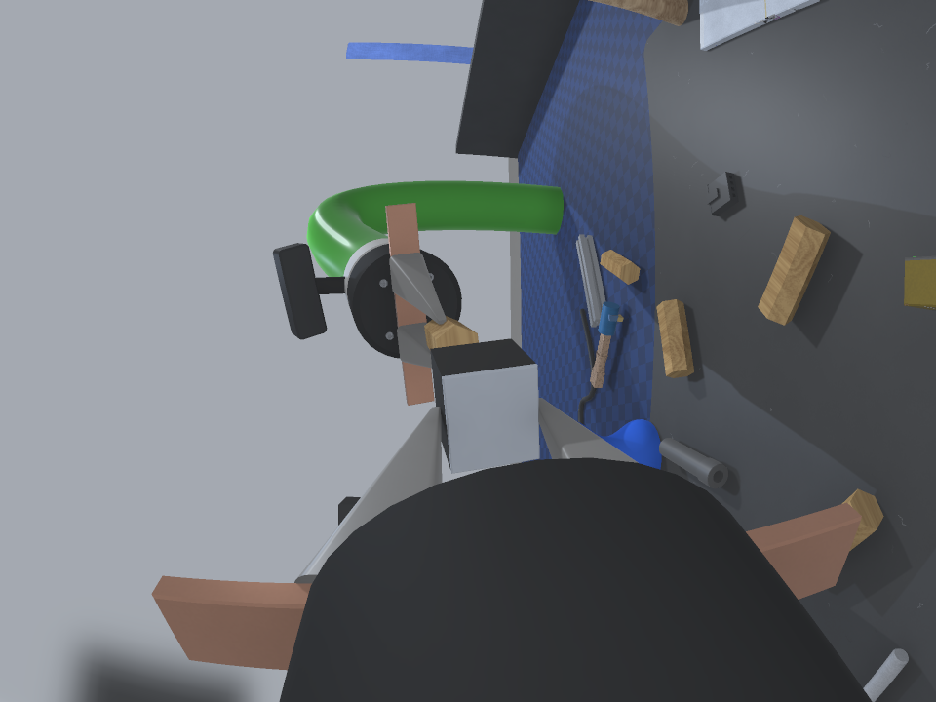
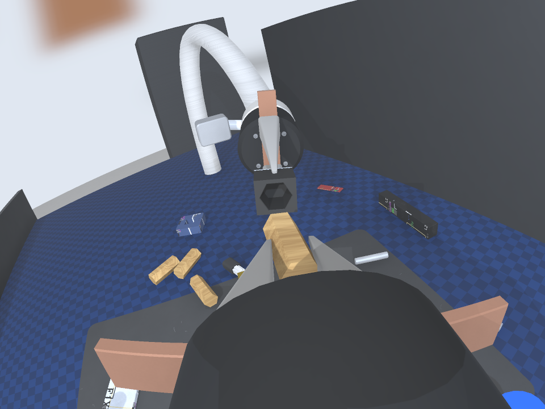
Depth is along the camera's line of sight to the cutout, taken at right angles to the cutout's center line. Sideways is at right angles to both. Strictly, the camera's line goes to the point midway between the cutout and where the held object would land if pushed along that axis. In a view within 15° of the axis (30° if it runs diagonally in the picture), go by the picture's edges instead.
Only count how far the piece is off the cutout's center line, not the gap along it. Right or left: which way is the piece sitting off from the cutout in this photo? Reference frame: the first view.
right
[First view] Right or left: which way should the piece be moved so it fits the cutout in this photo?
left
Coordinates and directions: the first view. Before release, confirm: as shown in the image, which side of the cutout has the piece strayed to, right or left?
Right
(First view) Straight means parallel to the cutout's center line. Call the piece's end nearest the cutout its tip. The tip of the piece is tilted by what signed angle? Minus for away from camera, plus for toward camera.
+7°
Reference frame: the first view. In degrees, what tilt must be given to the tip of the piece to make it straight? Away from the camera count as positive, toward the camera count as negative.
+7°
